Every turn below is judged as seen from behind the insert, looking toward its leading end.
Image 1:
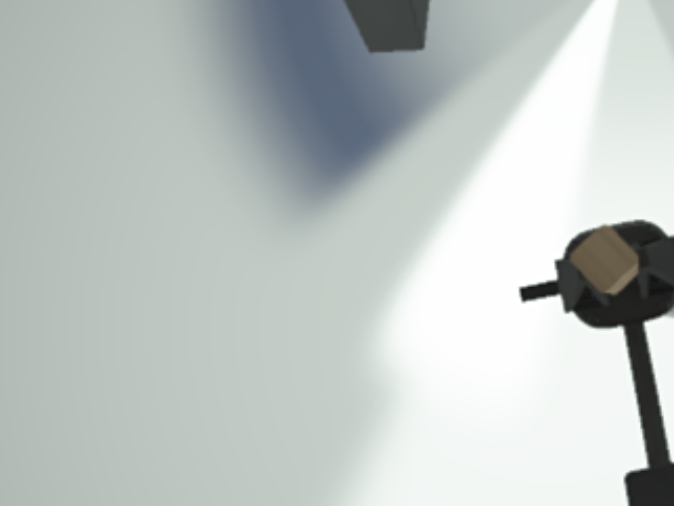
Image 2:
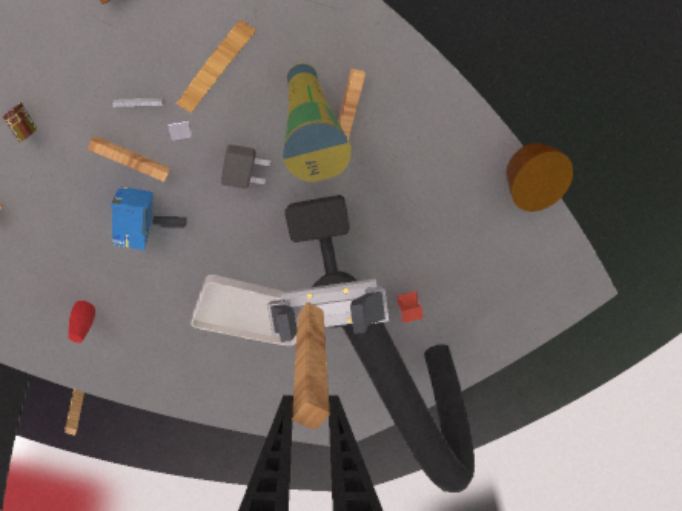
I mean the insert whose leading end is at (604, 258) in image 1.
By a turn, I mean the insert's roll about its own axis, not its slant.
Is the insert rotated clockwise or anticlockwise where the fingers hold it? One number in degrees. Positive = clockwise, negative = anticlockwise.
32
